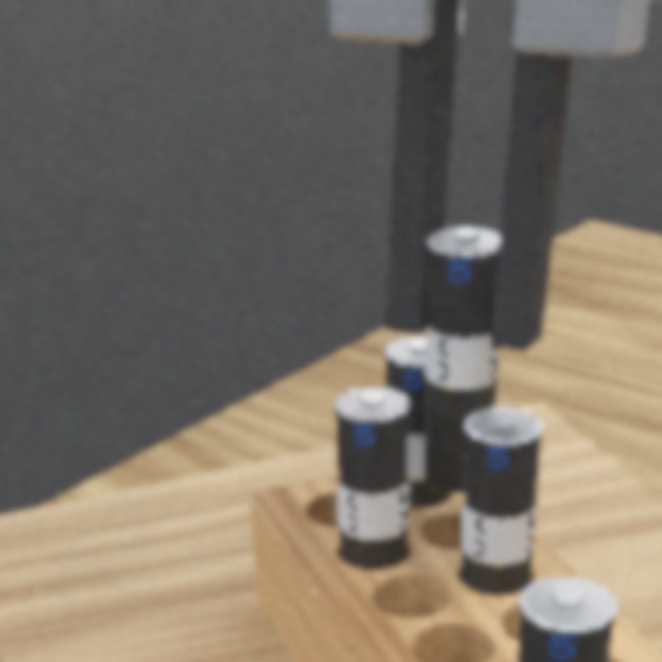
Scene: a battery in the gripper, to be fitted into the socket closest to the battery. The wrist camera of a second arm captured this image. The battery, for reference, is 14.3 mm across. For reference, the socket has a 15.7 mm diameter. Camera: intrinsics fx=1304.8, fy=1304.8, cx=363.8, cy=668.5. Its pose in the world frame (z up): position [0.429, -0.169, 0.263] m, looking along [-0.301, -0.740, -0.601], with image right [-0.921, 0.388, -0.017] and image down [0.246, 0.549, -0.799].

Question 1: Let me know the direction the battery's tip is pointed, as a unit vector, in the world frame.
[0.01, 0.00, -1.00]

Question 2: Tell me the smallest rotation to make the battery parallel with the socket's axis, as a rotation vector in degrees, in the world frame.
[0, 0, 0]

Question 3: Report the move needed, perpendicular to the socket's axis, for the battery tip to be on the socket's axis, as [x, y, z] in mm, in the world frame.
[1.0, 1.4, 0.0]
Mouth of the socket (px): (455, 531)
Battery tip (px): (458, 478)
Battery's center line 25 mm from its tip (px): (462, 365)
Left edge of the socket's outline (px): (418, 530)
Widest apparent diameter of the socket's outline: 73 px
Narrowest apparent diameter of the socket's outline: 38 px
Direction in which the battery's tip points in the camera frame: [0.01, 0.80, 0.60]
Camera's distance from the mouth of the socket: 28.1 cm
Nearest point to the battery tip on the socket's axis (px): (456, 481)
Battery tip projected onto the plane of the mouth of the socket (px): (456, 527)
